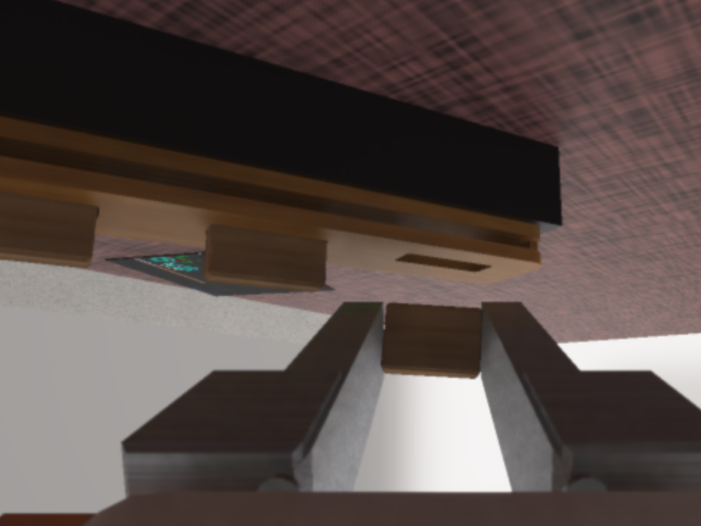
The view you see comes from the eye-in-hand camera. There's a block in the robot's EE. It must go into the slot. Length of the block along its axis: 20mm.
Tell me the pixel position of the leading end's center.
(434, 308)
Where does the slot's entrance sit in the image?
(444, 263)
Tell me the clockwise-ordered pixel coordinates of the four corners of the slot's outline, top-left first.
(392, 260), (408, 253), (494, 266), (476, 272)
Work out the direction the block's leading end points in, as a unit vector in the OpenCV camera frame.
[0.06, -0.94, 0.33]
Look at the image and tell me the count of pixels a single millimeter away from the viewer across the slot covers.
0.8
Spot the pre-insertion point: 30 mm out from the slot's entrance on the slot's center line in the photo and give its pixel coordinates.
(444, 364)
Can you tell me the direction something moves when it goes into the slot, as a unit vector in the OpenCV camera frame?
[0.00, -0.98, 0.19]
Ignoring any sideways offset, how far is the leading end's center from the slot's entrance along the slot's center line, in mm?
13 mm
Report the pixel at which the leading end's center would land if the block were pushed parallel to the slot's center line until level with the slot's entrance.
(434, 268)
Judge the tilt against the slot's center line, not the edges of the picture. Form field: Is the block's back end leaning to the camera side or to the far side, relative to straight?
The back end leans 8° to the camera side.
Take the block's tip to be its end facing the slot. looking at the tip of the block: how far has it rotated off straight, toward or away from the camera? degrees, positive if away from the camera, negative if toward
+8°
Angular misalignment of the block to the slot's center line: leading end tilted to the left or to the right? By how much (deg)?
right, 4°
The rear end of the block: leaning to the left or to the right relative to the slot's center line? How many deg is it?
left, 4°
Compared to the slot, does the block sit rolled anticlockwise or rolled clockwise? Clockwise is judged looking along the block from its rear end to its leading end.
anticlockwise
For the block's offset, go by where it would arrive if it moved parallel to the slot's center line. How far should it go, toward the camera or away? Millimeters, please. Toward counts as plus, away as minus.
+6 mm
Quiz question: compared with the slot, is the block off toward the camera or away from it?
Away from it
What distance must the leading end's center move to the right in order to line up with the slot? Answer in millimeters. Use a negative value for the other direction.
3
